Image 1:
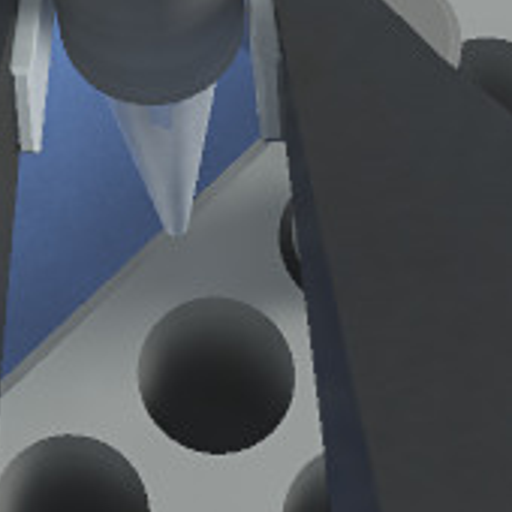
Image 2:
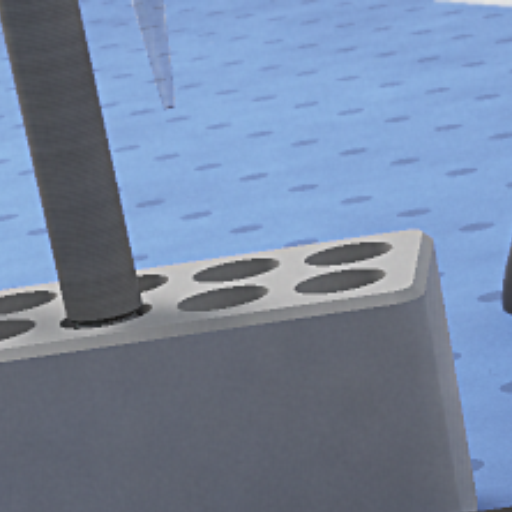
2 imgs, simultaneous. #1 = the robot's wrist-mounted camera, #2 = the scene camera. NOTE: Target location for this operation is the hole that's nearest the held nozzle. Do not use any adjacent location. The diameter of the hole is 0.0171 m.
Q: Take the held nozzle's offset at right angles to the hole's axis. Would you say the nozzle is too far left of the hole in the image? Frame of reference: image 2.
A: Yes
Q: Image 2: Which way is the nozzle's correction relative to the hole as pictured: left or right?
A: Right
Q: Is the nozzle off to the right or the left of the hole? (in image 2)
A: It's off to the left.
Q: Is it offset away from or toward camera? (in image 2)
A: Toward
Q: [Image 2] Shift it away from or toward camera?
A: Away
